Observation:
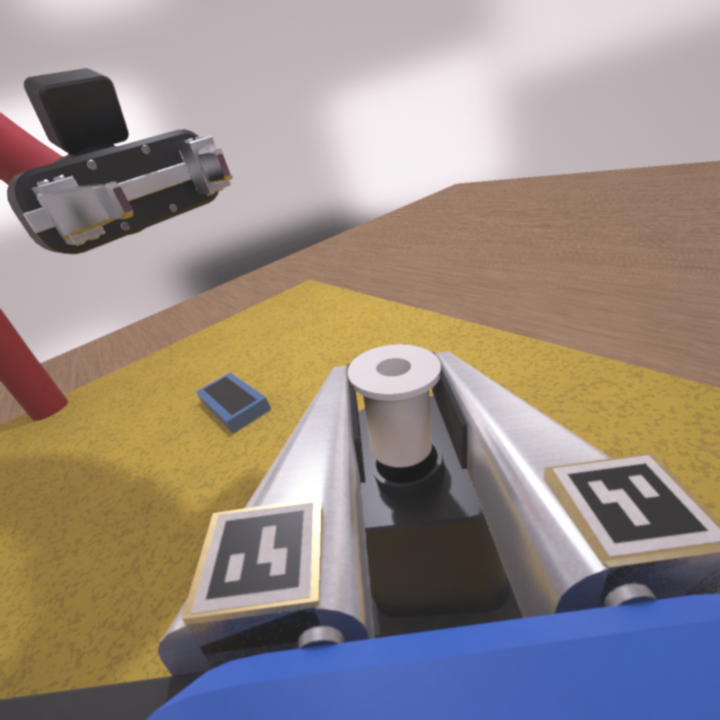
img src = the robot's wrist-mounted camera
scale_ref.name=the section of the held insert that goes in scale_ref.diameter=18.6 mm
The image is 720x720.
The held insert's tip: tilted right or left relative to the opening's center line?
Left
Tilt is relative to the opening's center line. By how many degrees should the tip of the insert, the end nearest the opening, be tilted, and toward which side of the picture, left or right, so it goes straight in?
8° to the right
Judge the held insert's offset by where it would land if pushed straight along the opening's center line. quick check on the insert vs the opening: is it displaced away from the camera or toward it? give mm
toward the camera, 2.3 mm
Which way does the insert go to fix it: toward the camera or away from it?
Away from the camera, 2.3 mm.
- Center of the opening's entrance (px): [406, 458]
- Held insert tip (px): [400, 444]
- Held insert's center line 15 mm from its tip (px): [397, 405]
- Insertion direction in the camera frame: [0.26, 0.84, 0.47]
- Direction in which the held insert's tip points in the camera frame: [0.12, 0.86, 0.50]
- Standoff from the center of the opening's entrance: 8.2 mm
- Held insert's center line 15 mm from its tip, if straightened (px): [389, 405]
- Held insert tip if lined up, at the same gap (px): [400, 439]
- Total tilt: 8°
